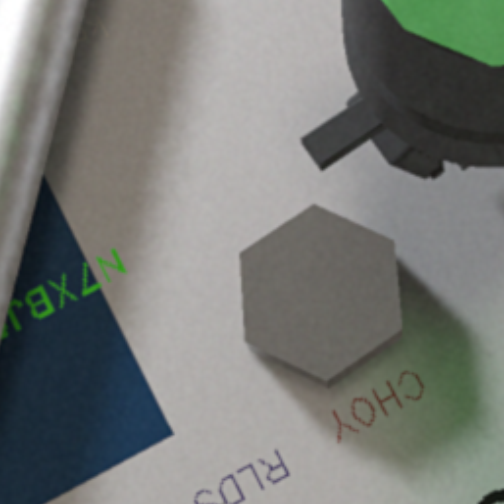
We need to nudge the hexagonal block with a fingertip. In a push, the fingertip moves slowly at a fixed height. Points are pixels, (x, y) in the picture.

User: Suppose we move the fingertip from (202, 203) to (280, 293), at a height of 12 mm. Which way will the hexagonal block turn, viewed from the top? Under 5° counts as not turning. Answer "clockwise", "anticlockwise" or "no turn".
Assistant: anticlockwise
